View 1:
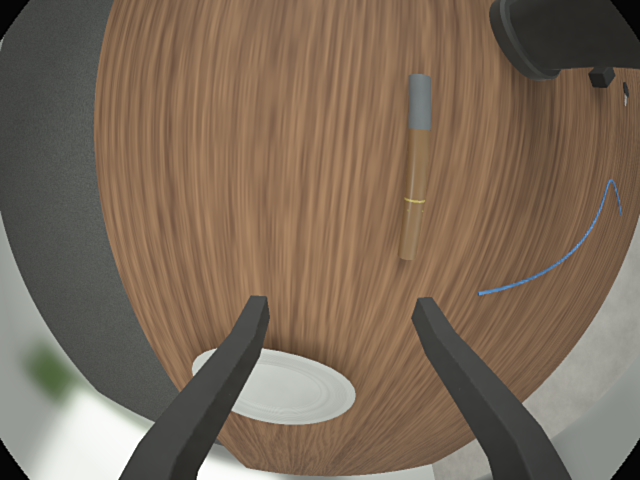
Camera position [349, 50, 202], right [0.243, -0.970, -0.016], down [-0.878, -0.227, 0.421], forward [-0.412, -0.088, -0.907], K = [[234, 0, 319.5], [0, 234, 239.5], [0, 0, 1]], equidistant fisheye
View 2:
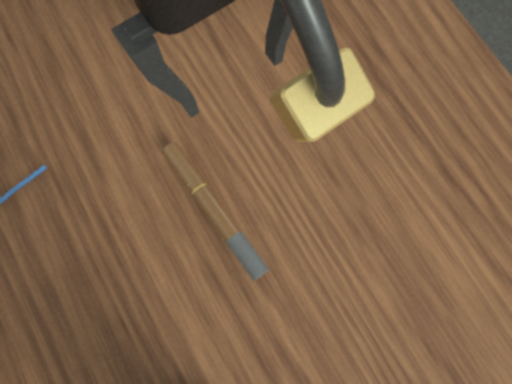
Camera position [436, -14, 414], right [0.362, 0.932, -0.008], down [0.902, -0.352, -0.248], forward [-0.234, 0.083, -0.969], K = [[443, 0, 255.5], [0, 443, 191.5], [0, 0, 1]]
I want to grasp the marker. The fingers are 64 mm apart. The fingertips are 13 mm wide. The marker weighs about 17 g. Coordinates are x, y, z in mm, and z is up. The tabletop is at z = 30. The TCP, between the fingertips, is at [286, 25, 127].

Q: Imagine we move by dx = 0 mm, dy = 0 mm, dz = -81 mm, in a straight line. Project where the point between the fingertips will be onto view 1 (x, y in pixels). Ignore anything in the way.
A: [335, 234]

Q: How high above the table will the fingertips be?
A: 16 mm

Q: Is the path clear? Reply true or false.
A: true

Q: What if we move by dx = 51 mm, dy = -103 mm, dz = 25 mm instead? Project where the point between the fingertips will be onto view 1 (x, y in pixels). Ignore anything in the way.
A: [576, 280]

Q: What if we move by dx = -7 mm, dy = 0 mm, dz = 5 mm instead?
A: [339, 329]

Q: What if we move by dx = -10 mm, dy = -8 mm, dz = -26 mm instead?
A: [349, 294]

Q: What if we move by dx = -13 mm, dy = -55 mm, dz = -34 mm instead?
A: [415, 302]

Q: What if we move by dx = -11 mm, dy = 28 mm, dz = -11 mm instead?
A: [277, 300]

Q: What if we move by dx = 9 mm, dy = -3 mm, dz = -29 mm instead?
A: [351, 260]

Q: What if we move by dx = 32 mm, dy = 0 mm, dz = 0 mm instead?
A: [369, 245]

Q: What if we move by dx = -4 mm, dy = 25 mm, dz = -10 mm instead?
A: [287, 290]
